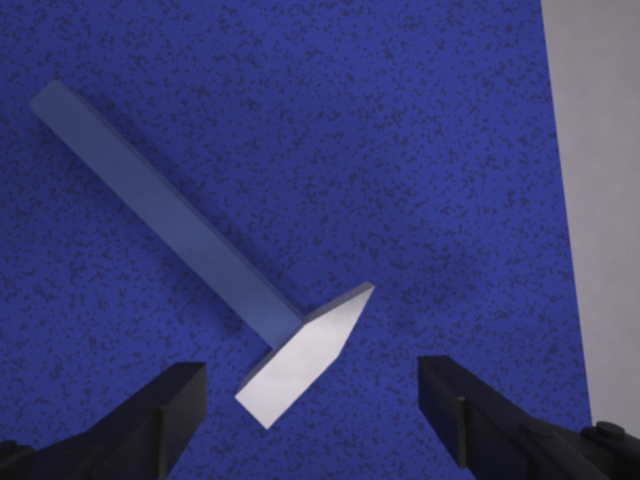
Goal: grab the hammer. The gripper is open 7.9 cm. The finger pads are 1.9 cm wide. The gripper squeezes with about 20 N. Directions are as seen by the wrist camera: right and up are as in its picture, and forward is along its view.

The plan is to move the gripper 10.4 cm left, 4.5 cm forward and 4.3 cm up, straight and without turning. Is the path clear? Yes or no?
No

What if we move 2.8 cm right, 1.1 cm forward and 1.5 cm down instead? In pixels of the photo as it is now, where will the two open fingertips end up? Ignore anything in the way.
[285, 410] and [477, 405]

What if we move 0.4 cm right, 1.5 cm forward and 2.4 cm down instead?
[229, 426] and [415, 421]
